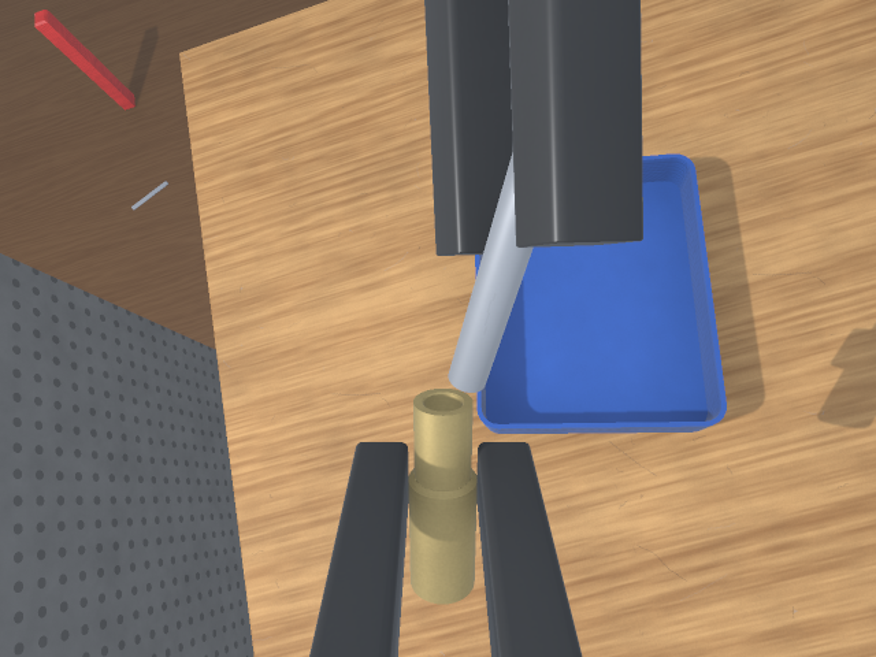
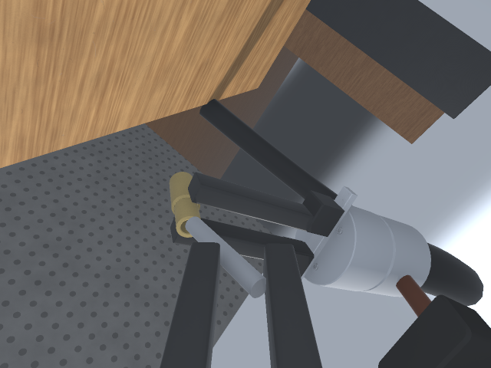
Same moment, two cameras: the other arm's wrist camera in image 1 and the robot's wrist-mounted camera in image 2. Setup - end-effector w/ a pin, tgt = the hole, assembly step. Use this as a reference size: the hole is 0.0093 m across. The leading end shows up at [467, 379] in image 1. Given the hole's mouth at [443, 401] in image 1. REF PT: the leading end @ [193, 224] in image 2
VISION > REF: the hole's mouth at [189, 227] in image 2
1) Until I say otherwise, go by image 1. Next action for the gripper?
Swing the pin's tail end 12 degrees left and 18 degrees away from the camera, pivoting on its leading end. Move the pin 6 mm left and 1 mm towards the camera. Then push it straight in.
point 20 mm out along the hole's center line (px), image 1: [443, 321]
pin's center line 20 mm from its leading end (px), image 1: [488, 311]
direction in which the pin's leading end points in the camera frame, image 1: [-0.20, 0.77, 0.60]
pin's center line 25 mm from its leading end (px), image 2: [217, 247]
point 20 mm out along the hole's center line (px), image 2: [193, 250]
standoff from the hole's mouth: 5 mm
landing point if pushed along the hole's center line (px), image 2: [192, 218]
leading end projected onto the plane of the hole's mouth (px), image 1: [466, 400]
